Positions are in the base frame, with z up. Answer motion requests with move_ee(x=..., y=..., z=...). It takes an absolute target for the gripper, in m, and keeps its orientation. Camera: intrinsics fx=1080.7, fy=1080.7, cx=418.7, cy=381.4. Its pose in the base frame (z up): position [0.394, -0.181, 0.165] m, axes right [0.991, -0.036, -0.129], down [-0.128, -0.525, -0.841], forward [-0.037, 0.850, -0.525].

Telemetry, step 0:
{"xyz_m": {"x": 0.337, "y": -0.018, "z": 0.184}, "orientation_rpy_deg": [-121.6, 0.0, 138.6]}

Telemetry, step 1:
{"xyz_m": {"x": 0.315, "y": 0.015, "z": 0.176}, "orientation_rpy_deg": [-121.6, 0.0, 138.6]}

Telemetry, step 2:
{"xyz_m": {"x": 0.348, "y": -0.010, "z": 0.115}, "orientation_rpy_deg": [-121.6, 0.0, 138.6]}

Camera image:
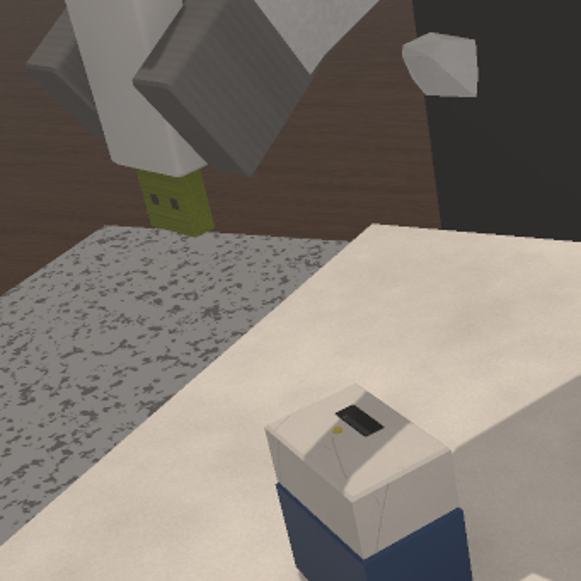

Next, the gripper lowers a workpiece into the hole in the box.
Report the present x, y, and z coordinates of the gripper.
{"x": 0.348, "y": -0.010, "z": 0.115}

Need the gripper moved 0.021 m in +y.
move_ee(x=0.348, y=0.011, z=0.115)

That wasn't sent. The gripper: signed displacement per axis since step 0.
{"x": 0.011, "y": 0.008, "z": -0.069}
